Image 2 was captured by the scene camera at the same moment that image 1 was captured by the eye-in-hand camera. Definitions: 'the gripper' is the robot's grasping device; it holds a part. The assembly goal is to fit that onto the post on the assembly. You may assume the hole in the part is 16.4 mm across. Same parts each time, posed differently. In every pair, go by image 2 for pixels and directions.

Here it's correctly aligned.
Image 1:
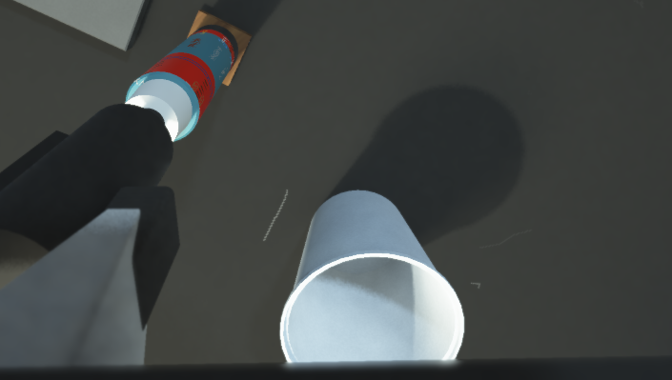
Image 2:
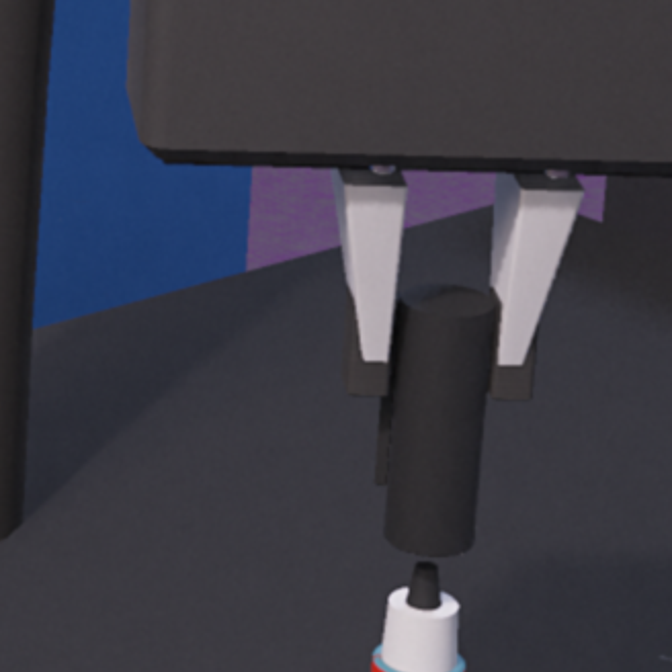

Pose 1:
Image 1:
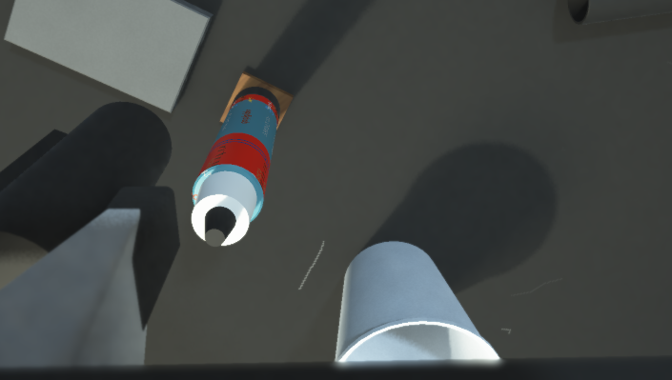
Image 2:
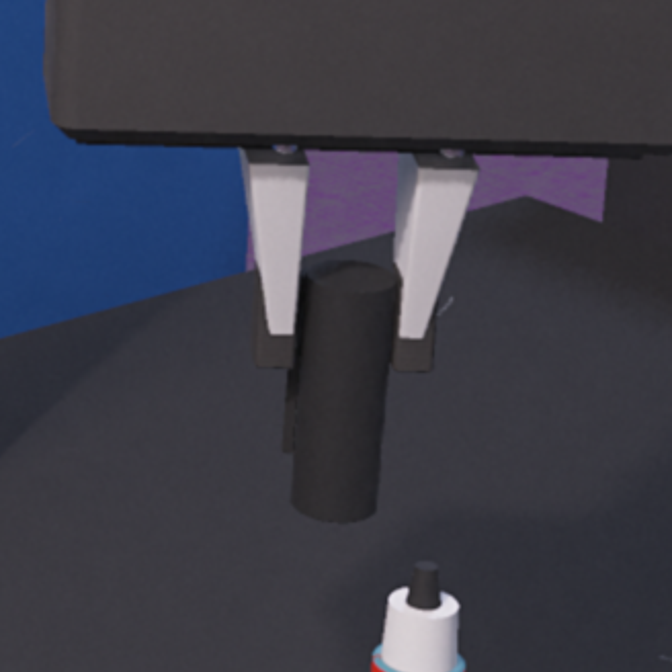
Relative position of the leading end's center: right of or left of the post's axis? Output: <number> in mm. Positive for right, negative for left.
-20.3
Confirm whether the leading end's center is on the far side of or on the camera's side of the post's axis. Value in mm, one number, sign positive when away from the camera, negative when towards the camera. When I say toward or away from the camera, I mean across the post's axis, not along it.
21.2
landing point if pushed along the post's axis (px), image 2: (332, 513)

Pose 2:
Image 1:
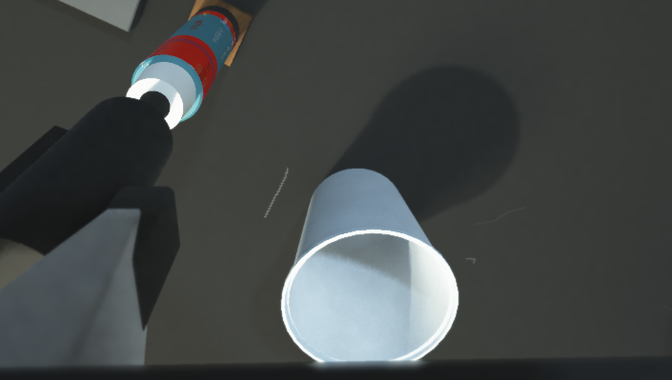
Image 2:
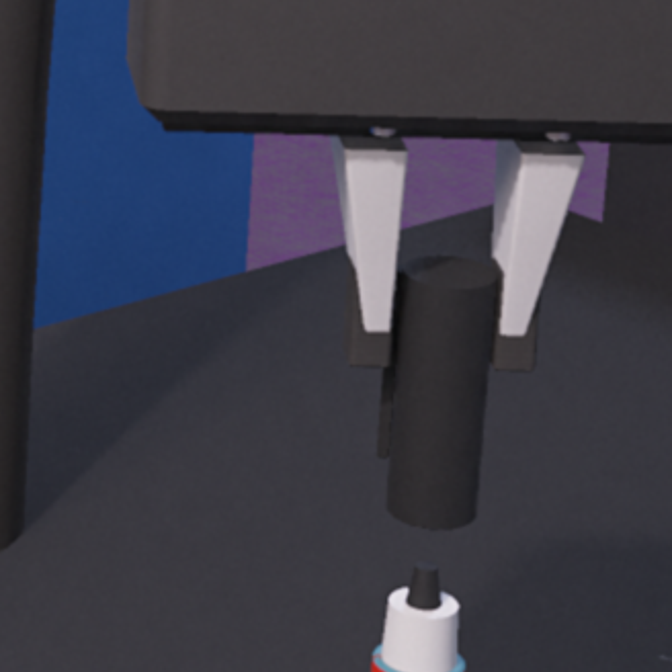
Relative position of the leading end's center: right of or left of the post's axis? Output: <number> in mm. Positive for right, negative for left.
0.0
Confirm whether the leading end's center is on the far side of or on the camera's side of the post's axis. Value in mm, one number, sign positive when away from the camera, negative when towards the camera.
0.0
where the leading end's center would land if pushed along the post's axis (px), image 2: (426, 565)

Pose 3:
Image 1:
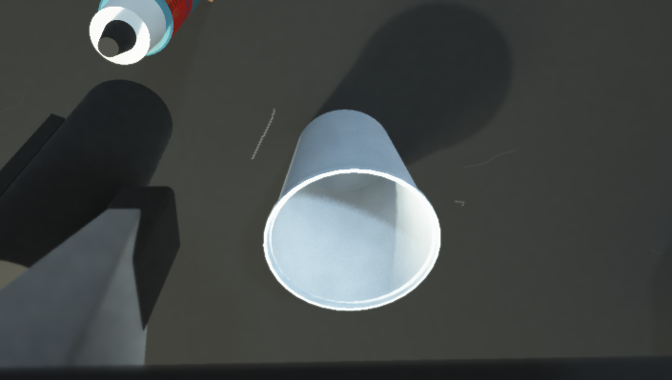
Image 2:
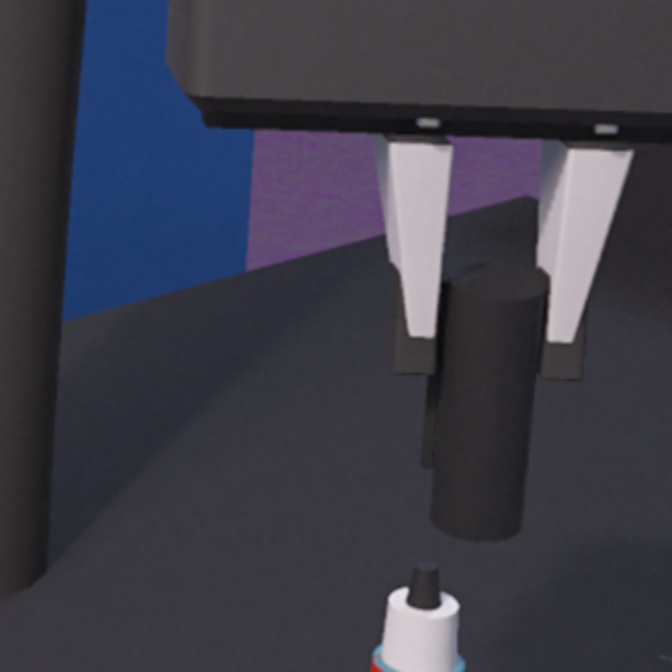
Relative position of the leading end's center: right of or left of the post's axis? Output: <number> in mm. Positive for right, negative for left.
9.1
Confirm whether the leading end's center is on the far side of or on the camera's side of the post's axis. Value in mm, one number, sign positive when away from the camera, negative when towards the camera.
-9.1
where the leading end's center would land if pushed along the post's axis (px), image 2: (469, 590)
